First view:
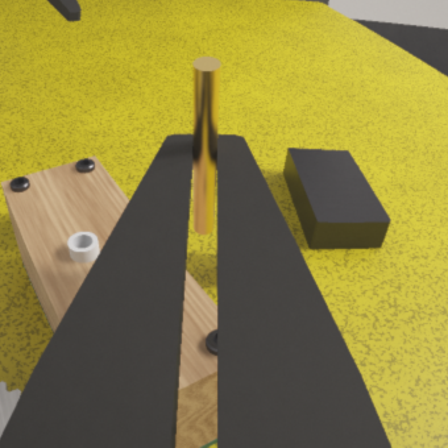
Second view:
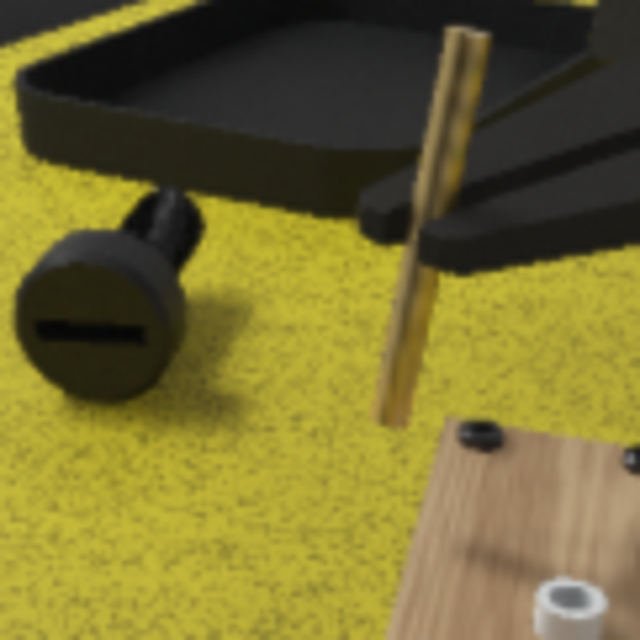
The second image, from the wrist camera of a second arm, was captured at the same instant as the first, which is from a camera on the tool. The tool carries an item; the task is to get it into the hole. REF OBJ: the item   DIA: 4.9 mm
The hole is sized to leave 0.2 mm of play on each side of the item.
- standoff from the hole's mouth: 8.8 mm
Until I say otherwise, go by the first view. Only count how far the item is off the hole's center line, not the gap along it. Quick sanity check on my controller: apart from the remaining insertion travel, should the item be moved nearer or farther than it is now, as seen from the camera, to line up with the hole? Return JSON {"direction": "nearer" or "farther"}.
{"direction": "farther"}
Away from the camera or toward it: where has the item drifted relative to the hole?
Toward it
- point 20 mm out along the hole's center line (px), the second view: [598, 442]
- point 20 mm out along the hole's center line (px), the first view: [71, 178]
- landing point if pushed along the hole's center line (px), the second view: [382, 485]
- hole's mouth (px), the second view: [571, 598]
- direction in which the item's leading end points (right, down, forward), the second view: [-0.23, 0.88, 0.41]
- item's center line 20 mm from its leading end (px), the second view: [422, 258]
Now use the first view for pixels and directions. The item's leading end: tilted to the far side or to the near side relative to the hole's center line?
far side
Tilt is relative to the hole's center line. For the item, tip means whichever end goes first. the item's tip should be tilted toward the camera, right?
yes
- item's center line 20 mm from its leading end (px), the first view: [204, 167]
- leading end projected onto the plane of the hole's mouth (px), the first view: [203, 253]
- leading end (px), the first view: [203, 226]
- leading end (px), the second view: [388, 421]
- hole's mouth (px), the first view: [82, 241]
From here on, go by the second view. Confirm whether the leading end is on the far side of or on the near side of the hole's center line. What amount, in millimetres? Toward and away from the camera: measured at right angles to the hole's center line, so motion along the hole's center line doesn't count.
far side, 20.1 mm
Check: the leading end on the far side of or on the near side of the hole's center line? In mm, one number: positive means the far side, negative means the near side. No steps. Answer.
20.1
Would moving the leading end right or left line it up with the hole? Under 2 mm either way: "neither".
right
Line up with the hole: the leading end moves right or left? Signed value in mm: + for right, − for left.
24.0
